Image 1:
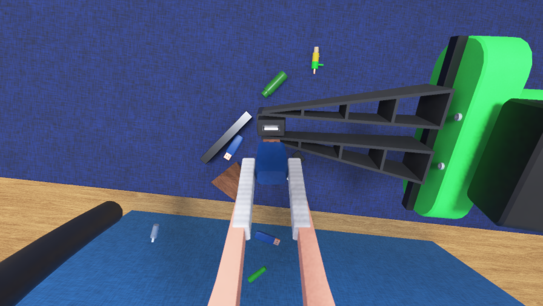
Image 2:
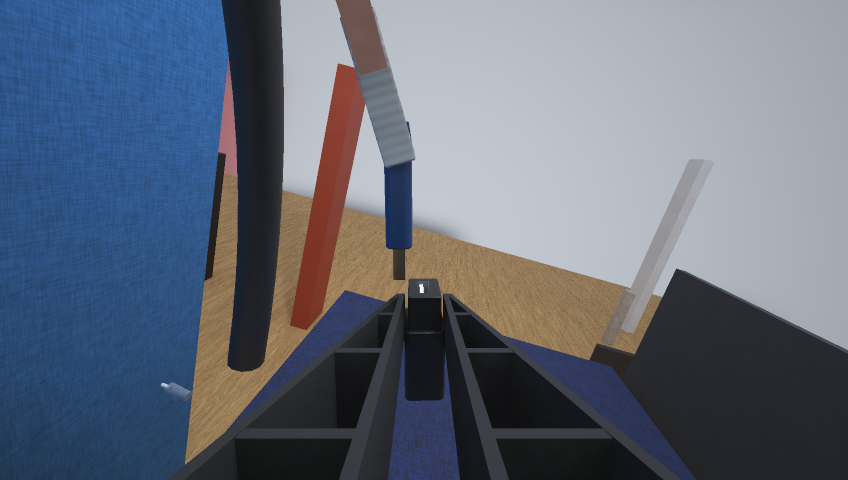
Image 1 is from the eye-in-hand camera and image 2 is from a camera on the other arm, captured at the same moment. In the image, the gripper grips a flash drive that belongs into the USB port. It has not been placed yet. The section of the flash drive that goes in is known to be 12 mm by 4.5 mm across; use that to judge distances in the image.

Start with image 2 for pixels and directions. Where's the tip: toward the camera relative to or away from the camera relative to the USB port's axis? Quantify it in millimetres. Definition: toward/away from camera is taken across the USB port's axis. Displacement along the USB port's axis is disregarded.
0 mm
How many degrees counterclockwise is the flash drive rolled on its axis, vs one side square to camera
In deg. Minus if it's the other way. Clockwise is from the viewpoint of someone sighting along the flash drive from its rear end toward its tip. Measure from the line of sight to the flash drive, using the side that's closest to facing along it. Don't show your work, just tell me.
-3
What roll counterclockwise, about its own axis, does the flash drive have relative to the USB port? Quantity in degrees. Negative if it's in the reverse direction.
0
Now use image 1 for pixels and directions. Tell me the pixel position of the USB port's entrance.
[271, 128]
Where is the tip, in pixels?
[271, 142]
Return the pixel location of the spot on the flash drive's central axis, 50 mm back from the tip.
[271, 174]
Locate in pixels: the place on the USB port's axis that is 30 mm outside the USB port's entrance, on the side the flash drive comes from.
[271, 141]
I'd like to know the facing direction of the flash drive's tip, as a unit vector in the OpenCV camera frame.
[0.00, -0.37, 0.93]
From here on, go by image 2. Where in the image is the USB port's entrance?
[424, 286]
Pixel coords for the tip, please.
[400, 274]
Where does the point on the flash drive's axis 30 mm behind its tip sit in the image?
[399, 194]
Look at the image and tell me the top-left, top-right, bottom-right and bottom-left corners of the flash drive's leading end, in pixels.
[395, 269], [406, 269], [405, 280], [393, 280]
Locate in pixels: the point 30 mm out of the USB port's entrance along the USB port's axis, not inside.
[424, 208]
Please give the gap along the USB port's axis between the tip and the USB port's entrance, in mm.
5 mm
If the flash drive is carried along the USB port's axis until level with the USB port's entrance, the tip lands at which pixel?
[400, 287]
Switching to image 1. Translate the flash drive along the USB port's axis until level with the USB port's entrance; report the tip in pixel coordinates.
[271, 139]
